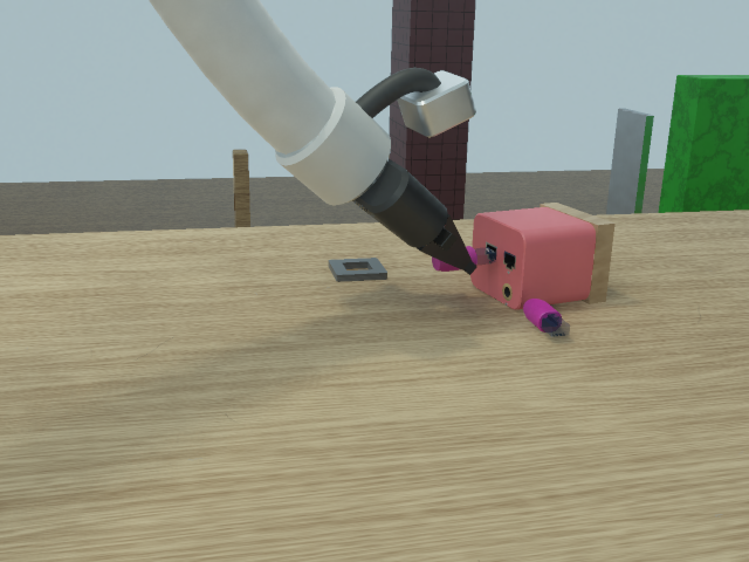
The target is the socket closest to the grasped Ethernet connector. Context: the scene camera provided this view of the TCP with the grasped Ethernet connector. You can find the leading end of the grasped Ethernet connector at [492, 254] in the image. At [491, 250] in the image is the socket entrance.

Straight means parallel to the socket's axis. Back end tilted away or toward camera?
away
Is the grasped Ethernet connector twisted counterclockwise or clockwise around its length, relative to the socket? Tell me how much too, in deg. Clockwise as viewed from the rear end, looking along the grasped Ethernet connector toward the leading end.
Unclear from this view: somewhere between 22 degrees clockwise and 9 degrees counterclockwise. I'd look again from closer, or from another side.
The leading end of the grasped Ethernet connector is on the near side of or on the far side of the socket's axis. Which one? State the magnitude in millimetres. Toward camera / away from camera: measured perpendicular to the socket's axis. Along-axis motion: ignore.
Near side, 2 mm
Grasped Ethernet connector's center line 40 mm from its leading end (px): [437, 261]
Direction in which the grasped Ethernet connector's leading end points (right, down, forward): [0.94, -0.12, 0.31]
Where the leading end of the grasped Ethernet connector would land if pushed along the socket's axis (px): [493, 254]
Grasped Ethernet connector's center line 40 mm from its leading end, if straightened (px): [440, 260]
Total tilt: 5 degrees
